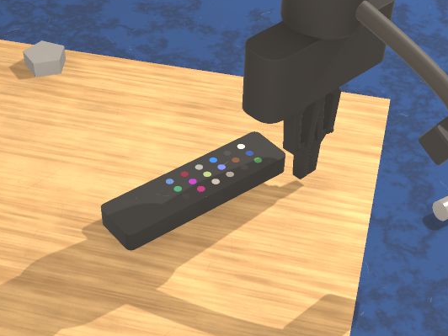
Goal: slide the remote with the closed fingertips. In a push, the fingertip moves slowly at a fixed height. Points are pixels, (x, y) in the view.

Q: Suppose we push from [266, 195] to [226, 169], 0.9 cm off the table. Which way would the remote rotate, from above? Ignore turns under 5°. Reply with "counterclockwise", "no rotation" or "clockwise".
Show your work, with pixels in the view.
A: In the view, it goes mostly left.
The center of mass is at [196, 187].
The push's line passes above the center of mass.
Pushing left, above the center of mass, turns it counterclockwise.
Answer: counterclockwise
